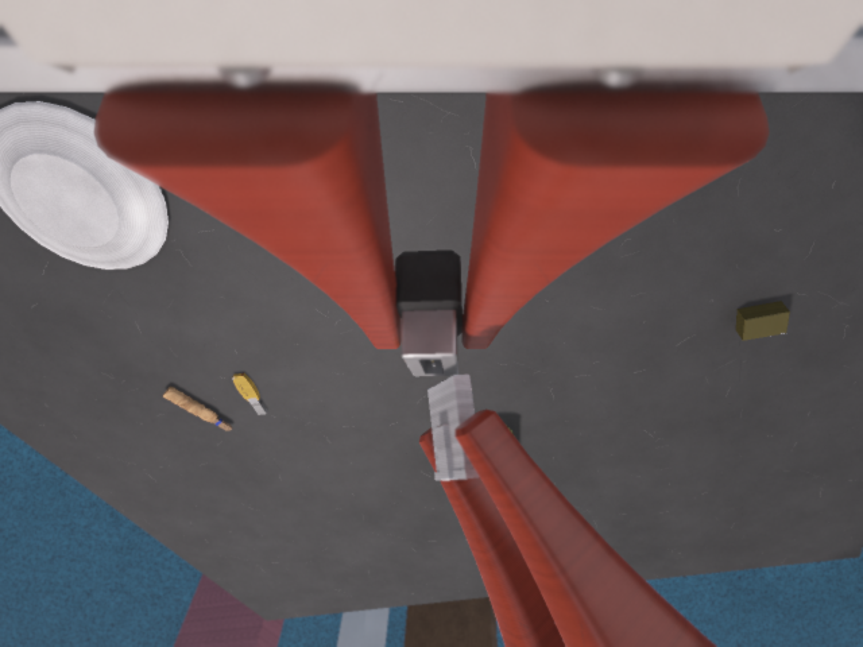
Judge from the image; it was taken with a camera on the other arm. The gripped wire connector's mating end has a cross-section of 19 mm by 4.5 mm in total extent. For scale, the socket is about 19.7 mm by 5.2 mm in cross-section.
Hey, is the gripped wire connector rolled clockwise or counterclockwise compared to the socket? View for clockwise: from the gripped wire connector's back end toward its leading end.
Clockwise

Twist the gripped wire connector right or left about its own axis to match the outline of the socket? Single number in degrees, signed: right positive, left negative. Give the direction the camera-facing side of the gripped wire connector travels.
-23

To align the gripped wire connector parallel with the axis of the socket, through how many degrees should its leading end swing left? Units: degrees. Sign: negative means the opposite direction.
-6

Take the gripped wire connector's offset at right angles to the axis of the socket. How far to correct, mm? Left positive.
3.6 mm

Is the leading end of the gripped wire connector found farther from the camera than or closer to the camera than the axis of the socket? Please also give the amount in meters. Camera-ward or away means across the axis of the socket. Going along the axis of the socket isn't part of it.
Farther, 0.0054 m

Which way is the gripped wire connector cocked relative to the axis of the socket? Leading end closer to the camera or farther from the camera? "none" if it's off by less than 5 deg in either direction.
none

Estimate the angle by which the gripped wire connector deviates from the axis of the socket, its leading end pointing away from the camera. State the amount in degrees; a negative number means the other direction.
0

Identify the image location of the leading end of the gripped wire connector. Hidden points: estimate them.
(447, 382)

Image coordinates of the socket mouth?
(432, 367)

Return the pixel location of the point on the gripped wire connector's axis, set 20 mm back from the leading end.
(457, 463)

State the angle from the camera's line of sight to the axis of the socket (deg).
79 deg

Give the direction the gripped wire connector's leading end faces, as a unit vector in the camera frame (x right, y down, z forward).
[-0.11, -0.95, 0.28]

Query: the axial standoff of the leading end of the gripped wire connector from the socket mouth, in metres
0.0028 m

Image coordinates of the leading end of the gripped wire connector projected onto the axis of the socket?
(432, 378)

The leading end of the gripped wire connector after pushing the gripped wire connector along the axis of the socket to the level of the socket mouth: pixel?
(447, 370)
